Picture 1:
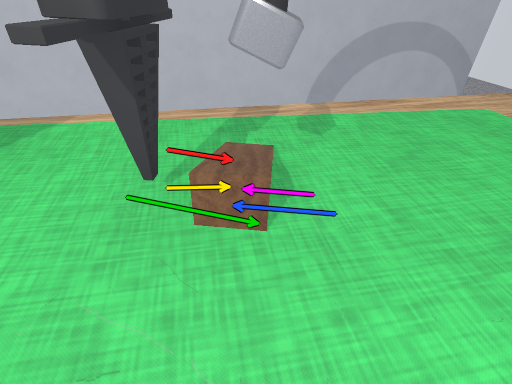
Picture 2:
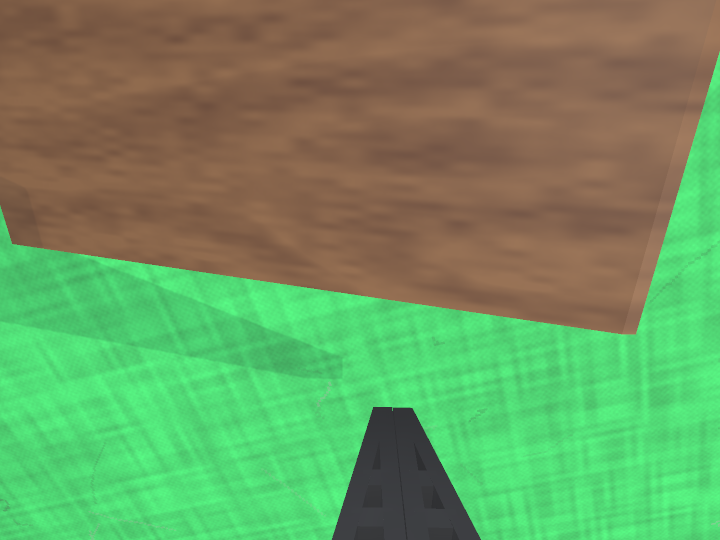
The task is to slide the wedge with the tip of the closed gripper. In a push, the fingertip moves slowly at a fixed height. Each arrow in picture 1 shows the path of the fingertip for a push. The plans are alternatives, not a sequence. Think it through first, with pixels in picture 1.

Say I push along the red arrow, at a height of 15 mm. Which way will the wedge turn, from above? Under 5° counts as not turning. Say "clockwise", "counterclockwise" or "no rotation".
Center of mass: (239, 175)
Path: (168, 149) to (231, 159)
Looking along the push, its line passes 16 mm left of the center of mass.
Pushing on the left turns it clockwise.
Answer: clockwise

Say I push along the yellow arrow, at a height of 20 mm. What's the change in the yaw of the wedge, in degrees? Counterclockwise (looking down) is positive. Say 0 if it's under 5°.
Center of mass: (239, 175)
Path: (167, 188) to (228, 186)
Looking along the push, its line passes 25 mm right of the center of mass.
Pushing on the right turns it counterclockwise.
Answer: 17

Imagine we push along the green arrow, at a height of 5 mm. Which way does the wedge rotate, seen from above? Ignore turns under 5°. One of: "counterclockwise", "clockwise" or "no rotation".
Center of mass: (239, 175)
Path: (127, 197) to (257, 223)
Looking along the push, its line passes 38 mm right of the center of mass.
Pushing on the right turns it counterclockwise.
Answer: counterclockwise
